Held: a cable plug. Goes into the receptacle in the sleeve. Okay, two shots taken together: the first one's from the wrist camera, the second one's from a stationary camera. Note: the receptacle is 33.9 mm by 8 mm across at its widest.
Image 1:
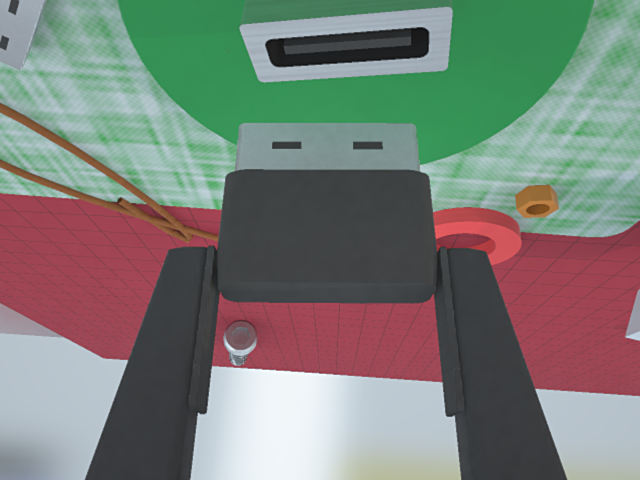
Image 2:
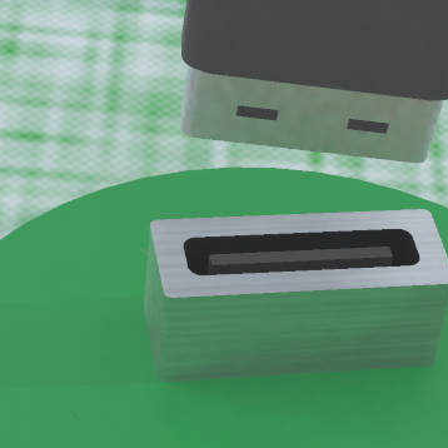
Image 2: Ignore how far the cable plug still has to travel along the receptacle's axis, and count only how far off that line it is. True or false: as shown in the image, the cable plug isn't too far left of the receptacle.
False
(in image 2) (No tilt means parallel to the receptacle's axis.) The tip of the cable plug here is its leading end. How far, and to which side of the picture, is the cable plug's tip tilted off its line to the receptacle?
3° to the left
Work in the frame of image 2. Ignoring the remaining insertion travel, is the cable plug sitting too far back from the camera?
No.
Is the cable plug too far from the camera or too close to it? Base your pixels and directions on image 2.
Too close to the camera, by 1.2 mm.
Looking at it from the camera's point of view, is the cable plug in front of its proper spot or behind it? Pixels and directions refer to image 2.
front
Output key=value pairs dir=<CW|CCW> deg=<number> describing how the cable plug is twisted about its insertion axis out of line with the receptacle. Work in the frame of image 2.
dir=CW deg=9
